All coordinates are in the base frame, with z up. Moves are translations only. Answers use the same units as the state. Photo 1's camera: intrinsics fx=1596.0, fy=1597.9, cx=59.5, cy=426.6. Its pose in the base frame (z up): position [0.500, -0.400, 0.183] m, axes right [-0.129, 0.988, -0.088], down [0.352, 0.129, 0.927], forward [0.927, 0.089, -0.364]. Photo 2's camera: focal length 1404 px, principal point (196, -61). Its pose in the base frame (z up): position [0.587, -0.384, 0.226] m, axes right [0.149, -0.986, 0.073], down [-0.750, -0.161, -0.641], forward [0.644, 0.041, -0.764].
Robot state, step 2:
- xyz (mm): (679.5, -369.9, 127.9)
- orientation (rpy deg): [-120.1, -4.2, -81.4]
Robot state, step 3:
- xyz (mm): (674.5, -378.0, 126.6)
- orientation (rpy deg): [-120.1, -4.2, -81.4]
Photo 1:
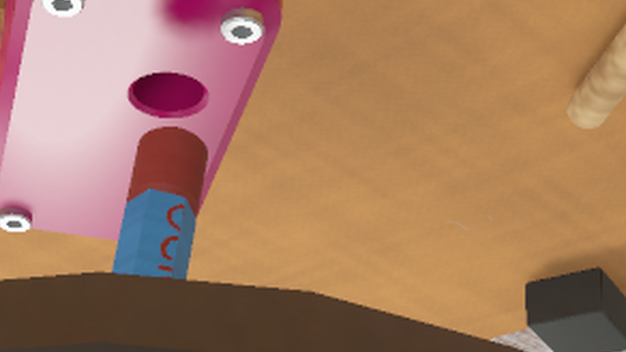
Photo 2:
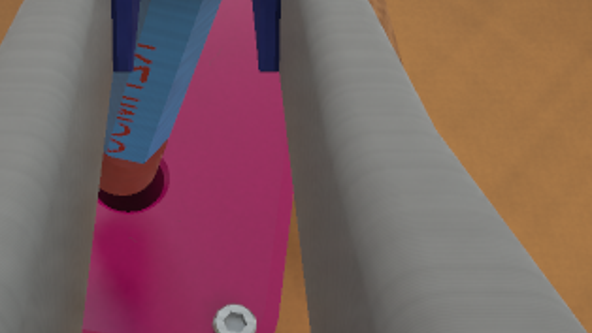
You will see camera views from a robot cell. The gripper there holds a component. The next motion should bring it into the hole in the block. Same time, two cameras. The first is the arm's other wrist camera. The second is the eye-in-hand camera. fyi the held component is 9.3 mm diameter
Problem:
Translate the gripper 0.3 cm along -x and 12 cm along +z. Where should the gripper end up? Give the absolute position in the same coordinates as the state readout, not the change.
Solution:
(671.5, -378.0, 246.6)

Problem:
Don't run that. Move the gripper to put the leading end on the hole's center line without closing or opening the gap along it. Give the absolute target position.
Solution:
(678.5, -378.6, 126.6)

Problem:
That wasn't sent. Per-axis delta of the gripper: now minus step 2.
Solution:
(-5.0, -8.1, -1.3)
